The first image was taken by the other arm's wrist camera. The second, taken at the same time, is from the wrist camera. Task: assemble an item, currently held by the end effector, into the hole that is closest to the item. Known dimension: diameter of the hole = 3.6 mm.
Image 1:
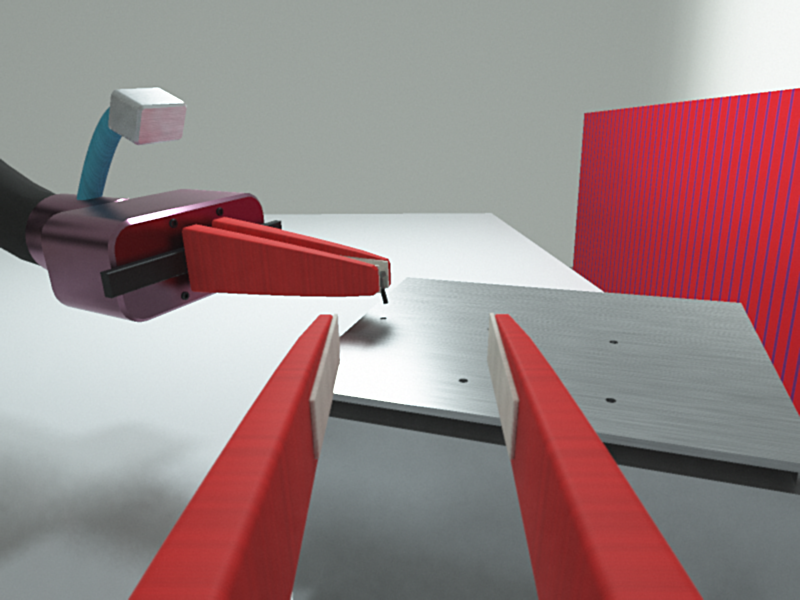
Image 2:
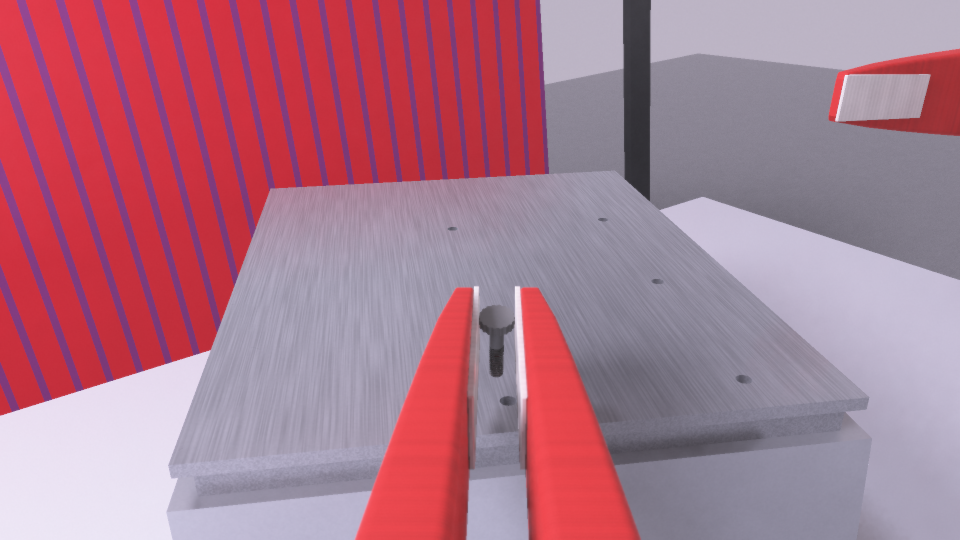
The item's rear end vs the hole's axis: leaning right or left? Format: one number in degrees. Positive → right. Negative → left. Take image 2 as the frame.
1
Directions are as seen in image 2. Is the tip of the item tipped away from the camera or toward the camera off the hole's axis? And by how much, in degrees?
away, 14°
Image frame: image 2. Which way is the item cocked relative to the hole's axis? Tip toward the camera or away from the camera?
away
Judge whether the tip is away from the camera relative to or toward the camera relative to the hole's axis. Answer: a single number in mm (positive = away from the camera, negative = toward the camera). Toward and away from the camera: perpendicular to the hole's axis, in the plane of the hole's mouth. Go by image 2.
0
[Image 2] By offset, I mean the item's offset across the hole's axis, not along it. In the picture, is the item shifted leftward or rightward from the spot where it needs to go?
It's shifted leftward.
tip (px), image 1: (386, 303)
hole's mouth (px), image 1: (383, 318)
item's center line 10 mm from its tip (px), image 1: (380, 284)
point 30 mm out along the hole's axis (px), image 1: (381, 258)
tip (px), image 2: (496, 372)
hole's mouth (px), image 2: (508, 400)
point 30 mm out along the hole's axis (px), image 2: (508, 271)
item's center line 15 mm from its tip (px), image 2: (496, 318)
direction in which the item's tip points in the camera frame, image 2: [0.01, 0.79, 0.61]
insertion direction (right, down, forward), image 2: [0.01, 0.92, 0.40]
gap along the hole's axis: 7 mm
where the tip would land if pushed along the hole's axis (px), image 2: (496, 400)
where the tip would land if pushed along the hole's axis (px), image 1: (386, 316)
